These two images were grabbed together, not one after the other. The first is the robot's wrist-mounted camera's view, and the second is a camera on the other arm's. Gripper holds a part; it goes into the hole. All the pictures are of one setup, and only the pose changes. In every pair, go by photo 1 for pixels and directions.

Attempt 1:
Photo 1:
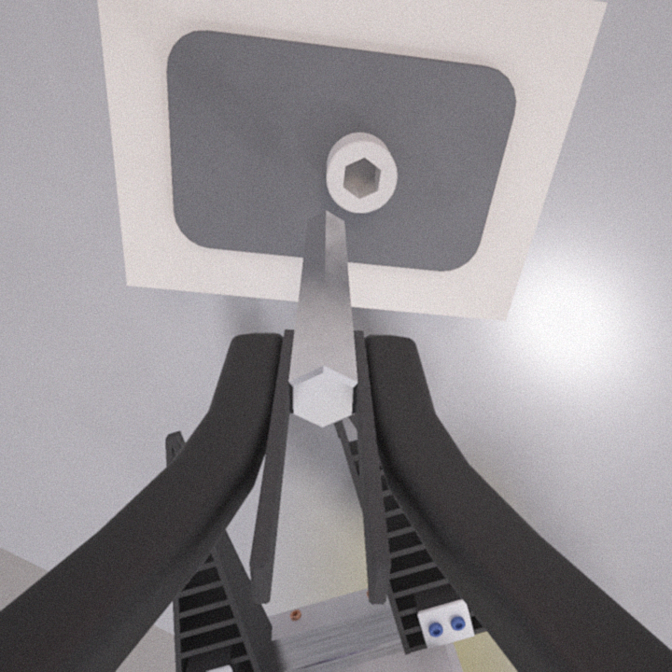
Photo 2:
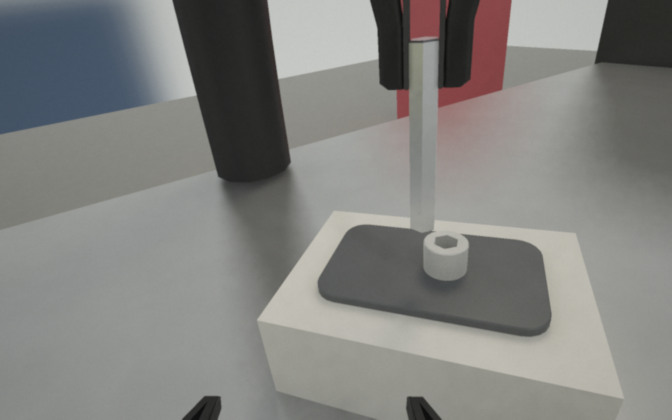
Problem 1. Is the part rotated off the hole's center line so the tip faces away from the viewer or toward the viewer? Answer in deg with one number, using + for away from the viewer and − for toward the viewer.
0
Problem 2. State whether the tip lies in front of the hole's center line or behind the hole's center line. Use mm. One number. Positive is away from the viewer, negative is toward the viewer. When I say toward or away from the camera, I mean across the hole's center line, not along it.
8.0
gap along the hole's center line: 12.4 mm

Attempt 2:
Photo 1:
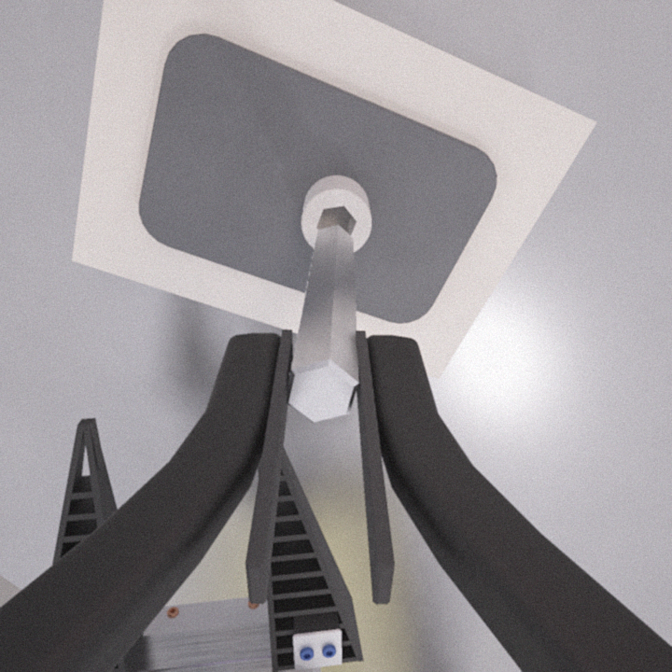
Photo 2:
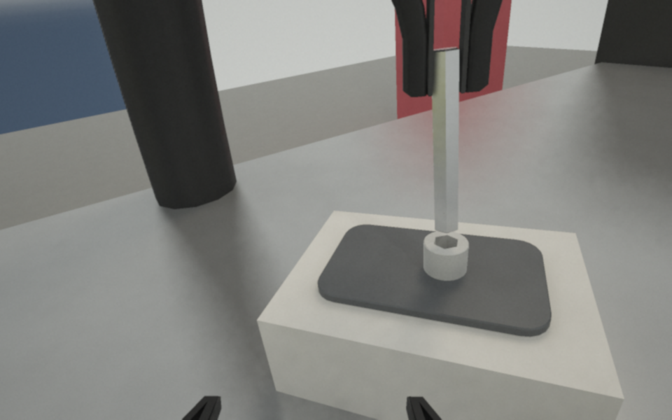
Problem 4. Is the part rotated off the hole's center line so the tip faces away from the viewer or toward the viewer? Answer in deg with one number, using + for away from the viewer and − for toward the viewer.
5
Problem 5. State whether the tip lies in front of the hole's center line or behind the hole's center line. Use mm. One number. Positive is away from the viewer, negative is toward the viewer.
1.9
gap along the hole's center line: 7.8 mm

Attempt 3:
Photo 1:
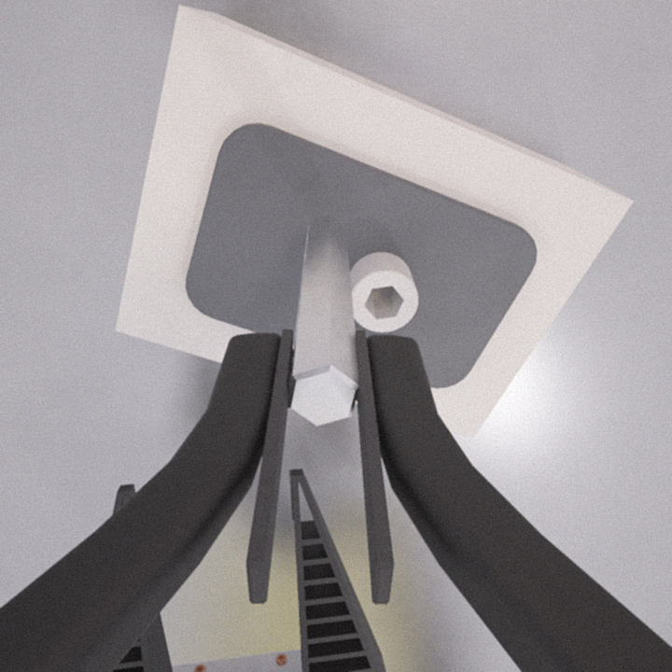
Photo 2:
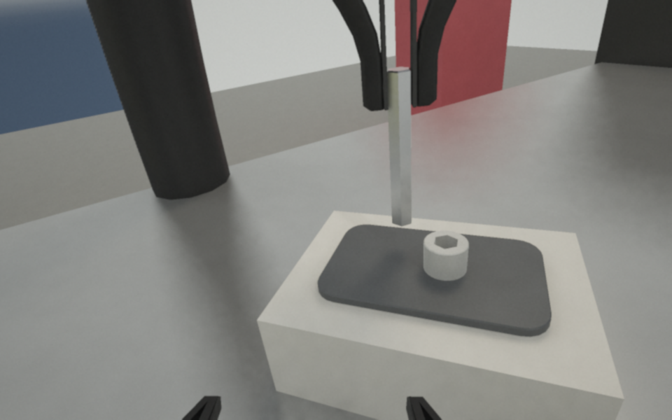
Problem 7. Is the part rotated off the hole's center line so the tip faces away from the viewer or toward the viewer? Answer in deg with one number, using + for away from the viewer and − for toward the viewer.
1
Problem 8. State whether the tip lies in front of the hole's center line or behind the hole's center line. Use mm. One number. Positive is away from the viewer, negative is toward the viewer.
-20.1
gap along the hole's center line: 0.2 mm

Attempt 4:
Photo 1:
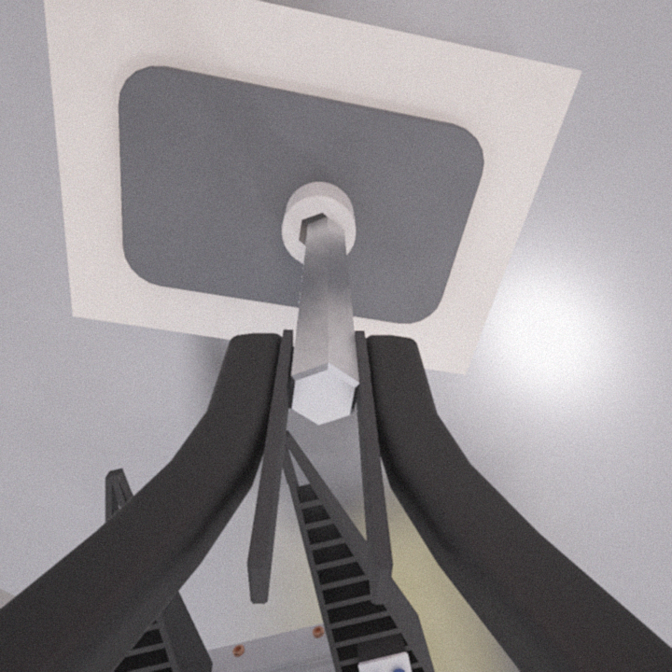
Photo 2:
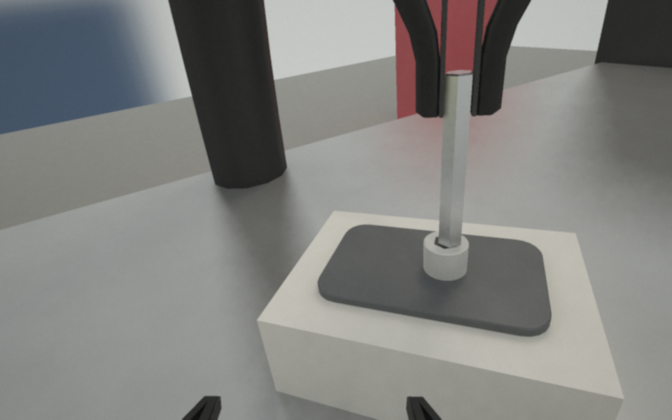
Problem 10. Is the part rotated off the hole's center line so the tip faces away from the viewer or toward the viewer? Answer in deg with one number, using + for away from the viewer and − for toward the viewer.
2
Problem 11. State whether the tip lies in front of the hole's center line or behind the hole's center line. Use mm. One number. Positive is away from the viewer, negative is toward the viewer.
0.5
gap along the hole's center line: 0.3 mm

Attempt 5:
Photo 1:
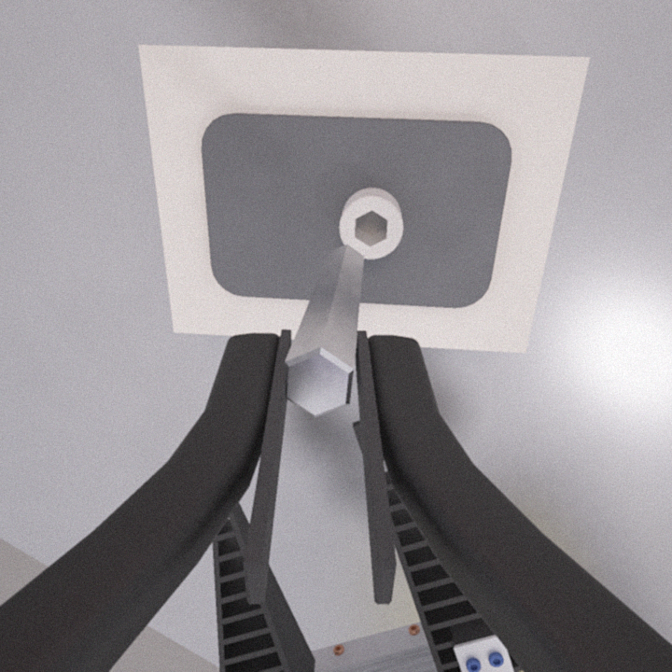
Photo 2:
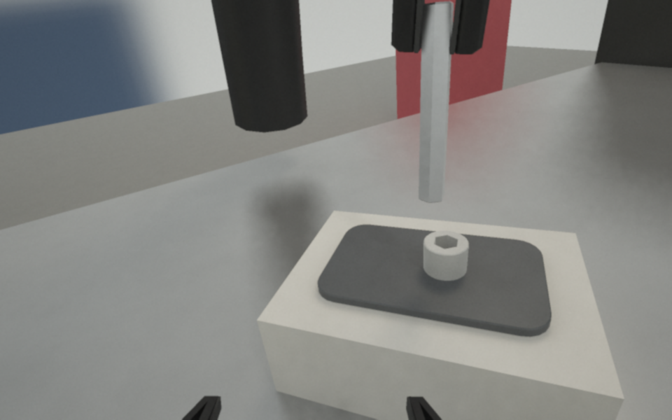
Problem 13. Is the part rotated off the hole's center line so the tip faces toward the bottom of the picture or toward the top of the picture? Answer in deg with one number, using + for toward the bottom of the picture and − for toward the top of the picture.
5
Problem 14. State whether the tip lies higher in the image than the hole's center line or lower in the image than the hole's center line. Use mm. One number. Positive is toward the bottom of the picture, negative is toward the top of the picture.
3.3
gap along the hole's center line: 21.1 mm
